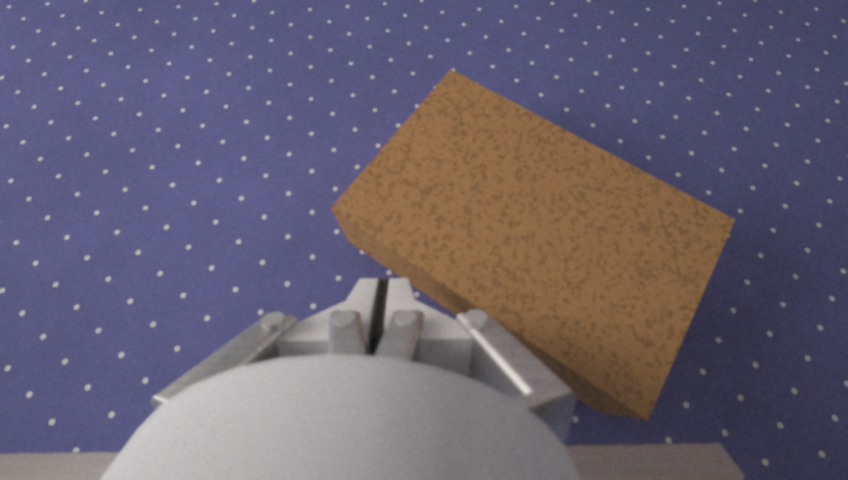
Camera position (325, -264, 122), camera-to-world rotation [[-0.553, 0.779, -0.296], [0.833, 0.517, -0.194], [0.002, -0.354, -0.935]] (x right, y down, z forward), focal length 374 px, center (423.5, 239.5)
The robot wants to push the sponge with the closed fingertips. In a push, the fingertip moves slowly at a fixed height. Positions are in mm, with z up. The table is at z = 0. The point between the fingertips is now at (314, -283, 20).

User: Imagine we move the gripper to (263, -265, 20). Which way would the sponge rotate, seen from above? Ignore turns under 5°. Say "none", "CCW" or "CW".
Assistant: CW

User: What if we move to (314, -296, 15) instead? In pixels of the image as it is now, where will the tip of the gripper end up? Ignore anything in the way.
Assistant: (352, 284)

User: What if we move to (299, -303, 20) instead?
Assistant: (361, 227)
